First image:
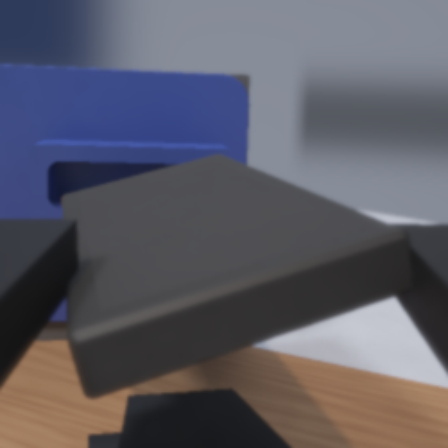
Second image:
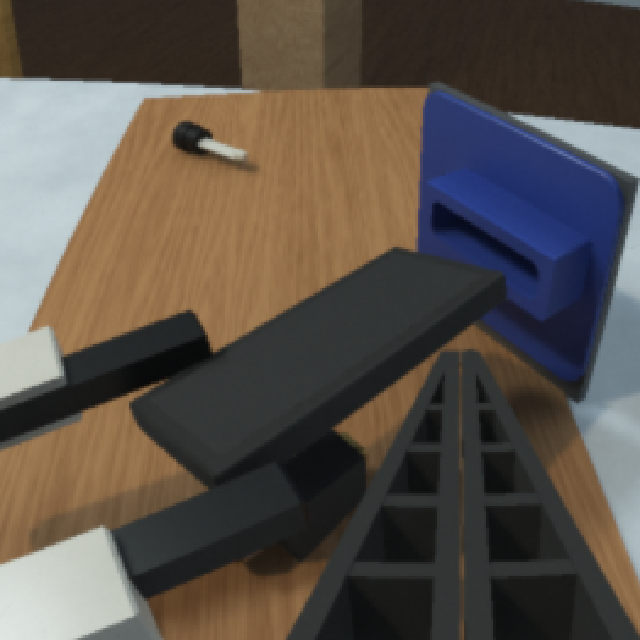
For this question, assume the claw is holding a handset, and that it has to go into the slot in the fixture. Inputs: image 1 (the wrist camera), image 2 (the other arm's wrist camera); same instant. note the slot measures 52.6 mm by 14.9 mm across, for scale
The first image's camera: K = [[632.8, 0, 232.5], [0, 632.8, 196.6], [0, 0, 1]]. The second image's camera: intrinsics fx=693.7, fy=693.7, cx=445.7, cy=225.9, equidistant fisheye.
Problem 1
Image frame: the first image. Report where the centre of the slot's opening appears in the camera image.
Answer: (132, 186)
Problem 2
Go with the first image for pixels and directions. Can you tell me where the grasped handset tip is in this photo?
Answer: (147, 188)
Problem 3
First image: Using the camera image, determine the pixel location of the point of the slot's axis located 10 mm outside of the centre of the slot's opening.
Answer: (131, 190)
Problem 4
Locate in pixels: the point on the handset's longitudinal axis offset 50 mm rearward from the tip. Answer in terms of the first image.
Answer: (179, 225)
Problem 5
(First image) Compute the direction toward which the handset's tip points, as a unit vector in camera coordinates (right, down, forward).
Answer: [-0.26, -0.17, 0.95]
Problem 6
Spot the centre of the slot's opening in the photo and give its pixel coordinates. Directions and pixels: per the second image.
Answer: (481, 248)
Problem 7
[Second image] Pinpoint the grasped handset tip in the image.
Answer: (449, 270)
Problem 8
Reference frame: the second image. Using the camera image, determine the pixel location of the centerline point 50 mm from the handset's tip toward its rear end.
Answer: (333, 345)
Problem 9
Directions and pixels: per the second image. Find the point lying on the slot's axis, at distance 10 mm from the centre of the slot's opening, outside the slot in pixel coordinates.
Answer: (459, 258)
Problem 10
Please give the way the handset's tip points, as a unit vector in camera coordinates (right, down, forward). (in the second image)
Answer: [0.64, -0.38, 0.66]
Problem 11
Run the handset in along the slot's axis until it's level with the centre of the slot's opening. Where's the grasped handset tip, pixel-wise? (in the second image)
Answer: (491, 249)
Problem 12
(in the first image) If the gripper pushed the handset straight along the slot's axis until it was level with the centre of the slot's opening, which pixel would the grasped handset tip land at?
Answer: (148, 180)
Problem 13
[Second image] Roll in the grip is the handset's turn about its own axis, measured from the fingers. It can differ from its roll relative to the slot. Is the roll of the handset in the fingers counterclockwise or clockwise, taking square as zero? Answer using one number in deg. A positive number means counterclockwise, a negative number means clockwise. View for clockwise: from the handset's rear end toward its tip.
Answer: +14
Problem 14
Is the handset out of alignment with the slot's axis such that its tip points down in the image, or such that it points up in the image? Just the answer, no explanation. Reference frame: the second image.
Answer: up
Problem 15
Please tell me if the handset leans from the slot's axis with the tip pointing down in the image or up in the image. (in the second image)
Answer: up
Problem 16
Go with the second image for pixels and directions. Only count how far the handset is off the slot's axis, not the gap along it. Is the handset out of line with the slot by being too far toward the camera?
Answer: Yes
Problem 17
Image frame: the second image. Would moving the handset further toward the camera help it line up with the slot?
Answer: No
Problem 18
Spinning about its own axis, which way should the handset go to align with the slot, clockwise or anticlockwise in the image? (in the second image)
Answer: It should go clockwise.
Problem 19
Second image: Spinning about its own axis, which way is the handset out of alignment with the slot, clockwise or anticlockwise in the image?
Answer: It's out anticlockwise.
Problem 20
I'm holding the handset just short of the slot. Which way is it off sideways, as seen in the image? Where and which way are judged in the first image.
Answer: Right.
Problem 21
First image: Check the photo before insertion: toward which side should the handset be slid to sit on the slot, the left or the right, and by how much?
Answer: The left, 4.8 mm
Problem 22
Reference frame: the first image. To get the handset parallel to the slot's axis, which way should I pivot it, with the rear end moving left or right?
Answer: left
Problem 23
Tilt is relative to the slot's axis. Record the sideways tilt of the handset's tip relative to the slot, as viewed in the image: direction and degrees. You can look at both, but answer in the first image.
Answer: Left, 8°
